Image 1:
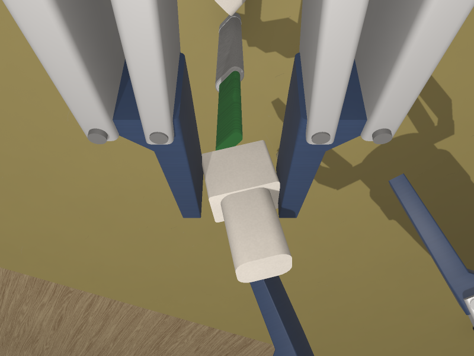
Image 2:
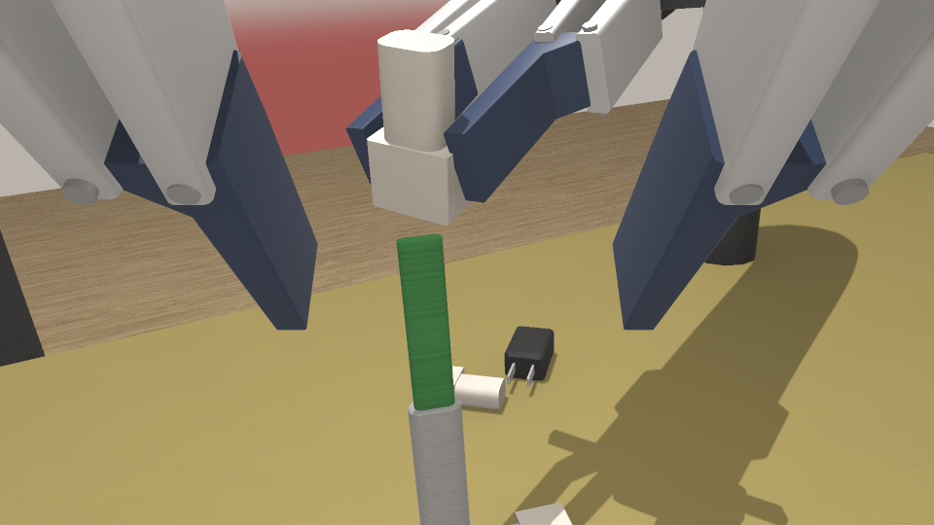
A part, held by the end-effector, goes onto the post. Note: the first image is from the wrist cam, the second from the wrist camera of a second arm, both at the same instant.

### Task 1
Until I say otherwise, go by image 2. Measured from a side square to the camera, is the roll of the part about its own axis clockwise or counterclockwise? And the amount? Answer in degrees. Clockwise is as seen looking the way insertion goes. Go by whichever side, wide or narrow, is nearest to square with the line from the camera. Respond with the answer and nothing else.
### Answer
clockwise, 30°

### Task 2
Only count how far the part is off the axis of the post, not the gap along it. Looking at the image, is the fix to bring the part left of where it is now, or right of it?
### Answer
The fix is to bring it left.

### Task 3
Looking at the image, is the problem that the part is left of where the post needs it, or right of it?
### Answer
It's right of it.

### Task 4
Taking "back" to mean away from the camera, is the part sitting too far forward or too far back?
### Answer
too far forward

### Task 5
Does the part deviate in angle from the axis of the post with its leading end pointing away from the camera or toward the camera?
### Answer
away

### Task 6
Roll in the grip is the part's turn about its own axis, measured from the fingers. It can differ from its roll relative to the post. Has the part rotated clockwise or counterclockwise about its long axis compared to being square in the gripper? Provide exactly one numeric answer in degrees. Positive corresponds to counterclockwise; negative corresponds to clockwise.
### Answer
6

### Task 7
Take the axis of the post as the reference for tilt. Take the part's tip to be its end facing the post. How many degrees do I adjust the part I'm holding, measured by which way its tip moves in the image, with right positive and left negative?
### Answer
2°

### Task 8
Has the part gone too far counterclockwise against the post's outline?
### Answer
No

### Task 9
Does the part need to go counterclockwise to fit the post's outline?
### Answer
Yes
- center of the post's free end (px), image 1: (228, 144)
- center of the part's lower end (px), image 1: (234, 160)
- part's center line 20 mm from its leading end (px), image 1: (245, 198)
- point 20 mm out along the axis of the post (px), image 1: (228, 173)
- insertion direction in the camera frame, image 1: [-0.02, -0.64, 0.77]
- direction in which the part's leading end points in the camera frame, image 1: [-0.20, -0.75, 0.63]
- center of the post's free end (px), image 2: (419, 238)
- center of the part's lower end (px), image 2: (422, 203)
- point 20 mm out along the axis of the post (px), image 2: (413, 177)
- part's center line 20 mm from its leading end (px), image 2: (420, 144)
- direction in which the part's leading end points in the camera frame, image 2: [-0.01, 0.80, 0.60]
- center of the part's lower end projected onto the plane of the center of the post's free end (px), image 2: (425, 239)
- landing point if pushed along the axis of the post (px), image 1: (234, 144)
